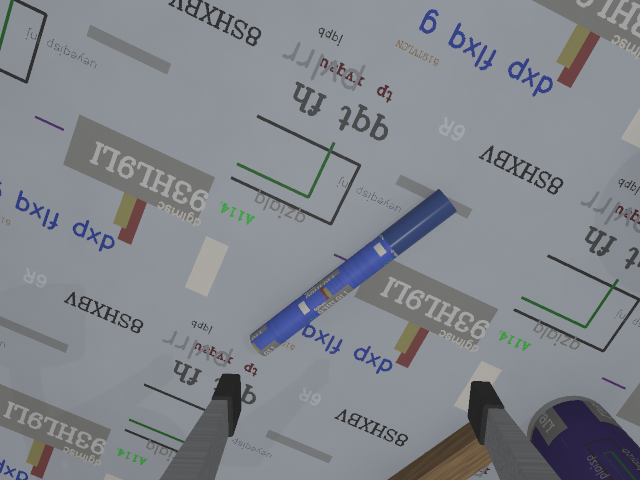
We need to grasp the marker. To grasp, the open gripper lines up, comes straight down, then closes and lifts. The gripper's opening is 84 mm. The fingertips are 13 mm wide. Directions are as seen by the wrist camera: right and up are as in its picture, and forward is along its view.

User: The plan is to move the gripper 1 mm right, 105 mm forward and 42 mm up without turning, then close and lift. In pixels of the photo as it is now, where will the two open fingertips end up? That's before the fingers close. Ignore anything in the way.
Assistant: [272, 264] and [415, 267]

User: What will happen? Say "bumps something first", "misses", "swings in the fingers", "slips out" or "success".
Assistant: success

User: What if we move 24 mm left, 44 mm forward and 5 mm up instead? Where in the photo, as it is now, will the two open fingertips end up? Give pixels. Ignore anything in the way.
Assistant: [204, 352] and [386, 357]
